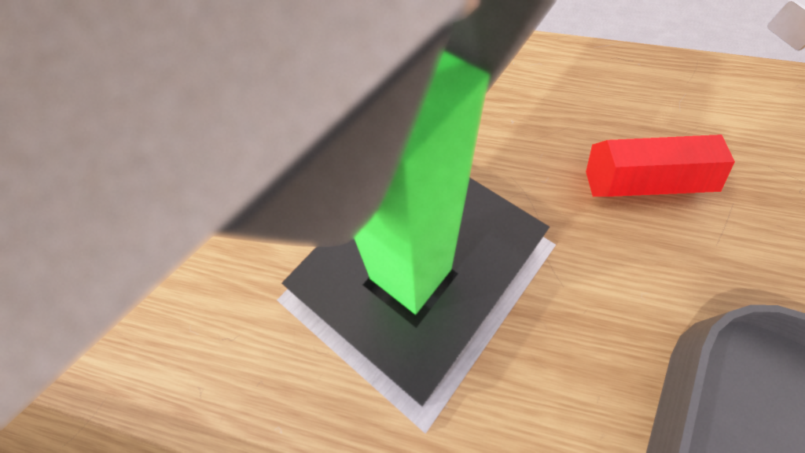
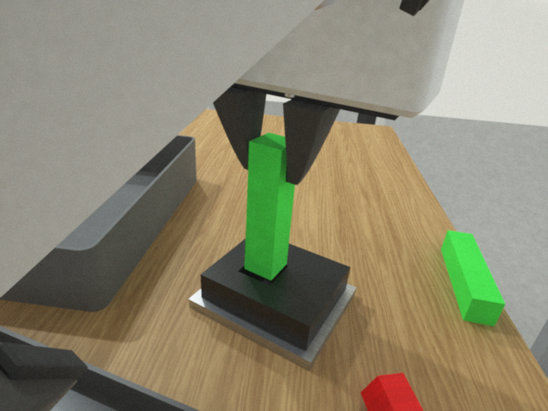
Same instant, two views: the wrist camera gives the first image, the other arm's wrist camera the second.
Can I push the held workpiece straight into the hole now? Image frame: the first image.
Yes. It's lined up and straight, so slide it straight in.
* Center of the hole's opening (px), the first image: (410, 279)
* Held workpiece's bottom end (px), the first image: (410, 274)
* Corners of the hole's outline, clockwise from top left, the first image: (405, 235), (458, 273), (416, 328), (362, 284)
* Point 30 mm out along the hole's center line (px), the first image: (407, 246)
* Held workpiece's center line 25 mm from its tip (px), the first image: (408, 246)
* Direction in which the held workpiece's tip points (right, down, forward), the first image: [0.04, 0.44, 0.90]
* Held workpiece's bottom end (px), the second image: (265, 266)
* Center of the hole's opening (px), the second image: (263, 268)
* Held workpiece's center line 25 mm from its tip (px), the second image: (268, 235)
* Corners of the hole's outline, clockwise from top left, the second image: (237, 271), (258, 253), (288, 265), (269, 285)
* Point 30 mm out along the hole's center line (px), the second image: (266, 230)
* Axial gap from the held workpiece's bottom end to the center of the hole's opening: 1.7 mm
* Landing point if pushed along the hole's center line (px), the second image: (265, 268)
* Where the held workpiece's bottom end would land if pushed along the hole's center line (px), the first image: (411, 275)
